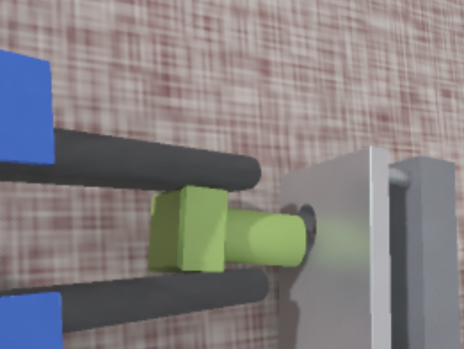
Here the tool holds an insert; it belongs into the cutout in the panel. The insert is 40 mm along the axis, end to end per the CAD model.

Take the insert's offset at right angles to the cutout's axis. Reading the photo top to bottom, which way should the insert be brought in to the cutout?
Toward the top
